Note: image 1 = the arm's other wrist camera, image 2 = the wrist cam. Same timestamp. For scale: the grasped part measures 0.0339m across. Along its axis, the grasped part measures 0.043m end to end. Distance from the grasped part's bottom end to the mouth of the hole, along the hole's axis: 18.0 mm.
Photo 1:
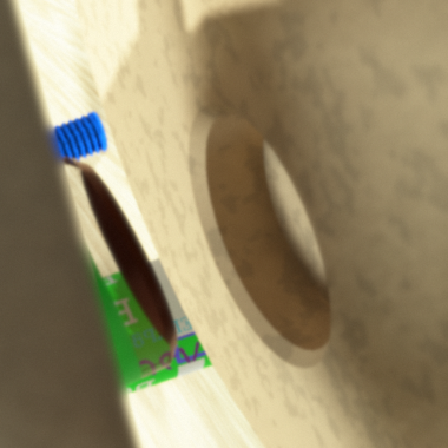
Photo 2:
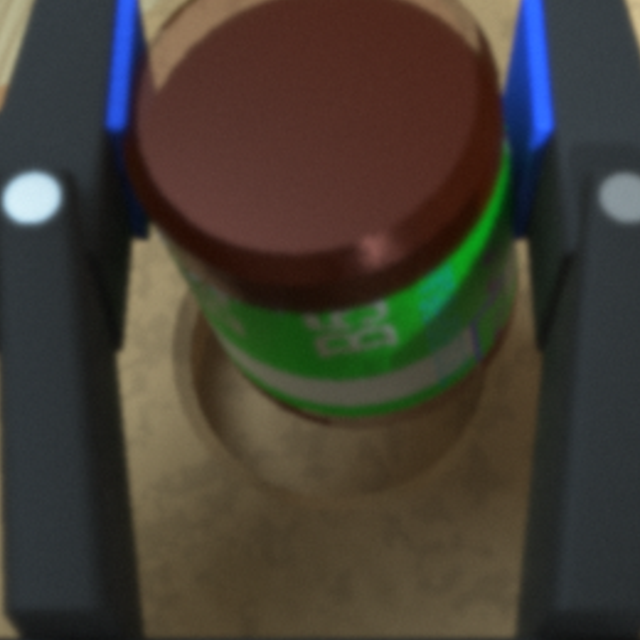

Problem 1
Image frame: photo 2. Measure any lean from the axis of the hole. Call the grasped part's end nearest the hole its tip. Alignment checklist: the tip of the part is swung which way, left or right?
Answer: right

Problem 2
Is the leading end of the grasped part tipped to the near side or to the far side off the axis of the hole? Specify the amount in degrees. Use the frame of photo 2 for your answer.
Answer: near side, 0.4 degrees
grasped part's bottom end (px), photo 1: [126, 254]
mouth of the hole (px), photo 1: [249, 236]
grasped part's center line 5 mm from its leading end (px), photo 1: [95, 269]
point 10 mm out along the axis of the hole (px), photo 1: [184, 259]
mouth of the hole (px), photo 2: [338, 343]
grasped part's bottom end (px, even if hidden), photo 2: [367, 286]
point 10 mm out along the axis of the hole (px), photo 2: [336, 313]
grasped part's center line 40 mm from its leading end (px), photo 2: [310, 112]
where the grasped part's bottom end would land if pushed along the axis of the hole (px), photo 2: [368, 343]
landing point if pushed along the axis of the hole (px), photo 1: [243, 213]

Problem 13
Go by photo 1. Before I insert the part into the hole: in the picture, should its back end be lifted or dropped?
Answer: Lifted

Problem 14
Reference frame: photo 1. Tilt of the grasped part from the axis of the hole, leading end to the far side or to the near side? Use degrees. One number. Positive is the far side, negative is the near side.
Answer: -2.2

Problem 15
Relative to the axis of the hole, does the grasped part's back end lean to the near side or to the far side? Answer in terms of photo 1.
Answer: far side
